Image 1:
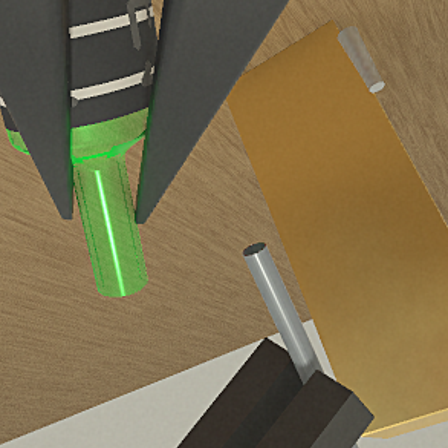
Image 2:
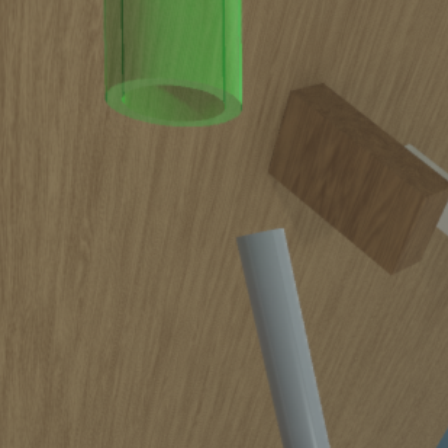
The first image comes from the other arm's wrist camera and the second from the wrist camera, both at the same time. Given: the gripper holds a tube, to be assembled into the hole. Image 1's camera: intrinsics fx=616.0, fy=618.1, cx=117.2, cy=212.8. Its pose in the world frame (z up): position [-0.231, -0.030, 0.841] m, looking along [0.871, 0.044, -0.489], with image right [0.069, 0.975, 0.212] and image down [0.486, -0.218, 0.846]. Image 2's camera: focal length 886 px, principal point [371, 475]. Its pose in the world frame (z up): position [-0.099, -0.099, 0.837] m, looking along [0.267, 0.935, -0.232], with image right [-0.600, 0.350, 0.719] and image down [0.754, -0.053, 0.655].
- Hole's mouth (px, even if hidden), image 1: [122, 283]
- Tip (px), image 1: [253, 249]
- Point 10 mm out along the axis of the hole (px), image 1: [130, 319]
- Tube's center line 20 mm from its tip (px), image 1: [282, 311]
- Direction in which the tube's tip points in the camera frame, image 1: [-0.45, -0.86, -0.25]
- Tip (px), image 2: [259, 232]
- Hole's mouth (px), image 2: [174, 104]
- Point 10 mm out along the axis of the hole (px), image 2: [176, 213]
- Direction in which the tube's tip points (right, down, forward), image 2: [-0.19, -0.95, -0.26]
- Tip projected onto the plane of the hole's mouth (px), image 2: [259, 203]
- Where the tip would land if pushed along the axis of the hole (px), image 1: [252, 235]
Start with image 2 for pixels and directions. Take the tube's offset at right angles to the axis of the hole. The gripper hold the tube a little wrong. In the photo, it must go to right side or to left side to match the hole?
Left side
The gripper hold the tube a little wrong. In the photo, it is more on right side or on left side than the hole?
Right side
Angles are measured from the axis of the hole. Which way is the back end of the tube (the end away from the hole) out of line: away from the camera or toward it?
Away from the camera
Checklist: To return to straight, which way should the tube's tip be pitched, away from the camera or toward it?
The tip should be pitched 10° away from the camera.
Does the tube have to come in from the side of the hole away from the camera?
Yes
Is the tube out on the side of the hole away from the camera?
Yes
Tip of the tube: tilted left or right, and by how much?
Left by 13°
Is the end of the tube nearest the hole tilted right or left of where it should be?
left
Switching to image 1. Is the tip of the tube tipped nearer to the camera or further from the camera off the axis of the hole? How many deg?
4° further
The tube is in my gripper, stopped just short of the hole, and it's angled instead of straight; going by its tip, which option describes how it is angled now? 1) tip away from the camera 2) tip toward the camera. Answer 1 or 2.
1
